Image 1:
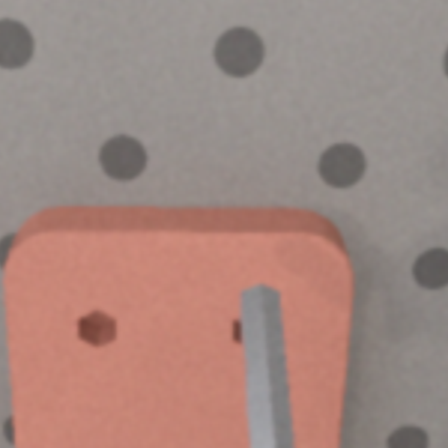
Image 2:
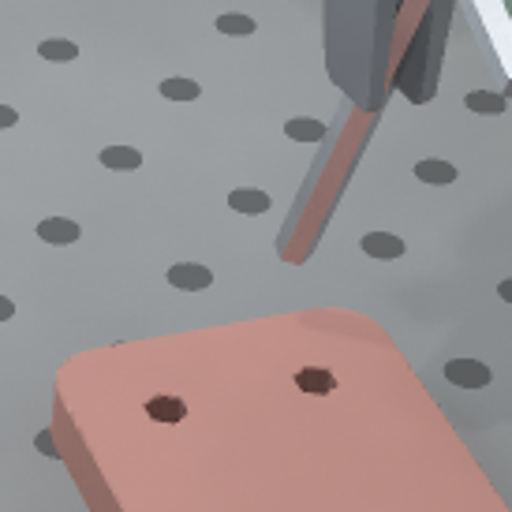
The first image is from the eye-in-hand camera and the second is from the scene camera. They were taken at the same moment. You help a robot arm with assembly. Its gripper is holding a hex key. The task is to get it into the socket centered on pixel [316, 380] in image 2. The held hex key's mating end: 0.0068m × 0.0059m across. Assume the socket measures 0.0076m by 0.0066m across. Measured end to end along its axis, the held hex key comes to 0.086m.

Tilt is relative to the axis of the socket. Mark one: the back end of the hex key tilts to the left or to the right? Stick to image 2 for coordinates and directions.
right

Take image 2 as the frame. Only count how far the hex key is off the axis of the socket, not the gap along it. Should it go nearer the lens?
Yes

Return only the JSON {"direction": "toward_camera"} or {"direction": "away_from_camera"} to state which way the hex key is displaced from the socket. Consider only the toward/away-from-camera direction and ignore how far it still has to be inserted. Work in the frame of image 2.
{"direction": "away_from_camera"}

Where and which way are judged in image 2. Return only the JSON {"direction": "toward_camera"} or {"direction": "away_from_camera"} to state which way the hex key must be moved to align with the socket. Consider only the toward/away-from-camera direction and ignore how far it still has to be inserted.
{"direction": "toward_camera"}

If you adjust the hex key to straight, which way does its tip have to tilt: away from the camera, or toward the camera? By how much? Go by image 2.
Toward the camera, 16 degrees

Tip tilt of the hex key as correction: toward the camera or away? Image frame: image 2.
As correction, the tip should be tilted 16° toward the camera.

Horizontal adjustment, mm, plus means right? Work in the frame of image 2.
7.4 mm
